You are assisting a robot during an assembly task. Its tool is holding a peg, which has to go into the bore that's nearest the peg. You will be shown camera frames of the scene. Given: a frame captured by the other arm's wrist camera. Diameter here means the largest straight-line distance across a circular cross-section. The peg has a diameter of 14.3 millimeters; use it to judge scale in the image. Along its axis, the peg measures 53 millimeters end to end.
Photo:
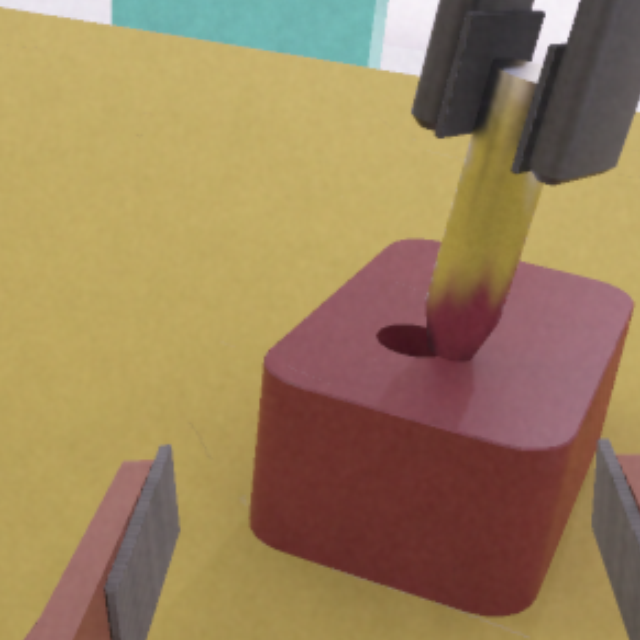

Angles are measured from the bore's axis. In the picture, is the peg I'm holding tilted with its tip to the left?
Yes
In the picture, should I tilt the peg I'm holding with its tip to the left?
No
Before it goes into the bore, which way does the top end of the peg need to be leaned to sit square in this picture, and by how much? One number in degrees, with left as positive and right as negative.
6°
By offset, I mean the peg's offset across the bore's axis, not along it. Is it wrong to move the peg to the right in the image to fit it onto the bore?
Yes
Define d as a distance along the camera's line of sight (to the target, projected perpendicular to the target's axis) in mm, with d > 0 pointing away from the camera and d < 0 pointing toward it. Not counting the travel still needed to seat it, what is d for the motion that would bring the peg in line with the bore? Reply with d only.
2.9
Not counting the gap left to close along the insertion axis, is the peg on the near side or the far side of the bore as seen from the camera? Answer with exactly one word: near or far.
near
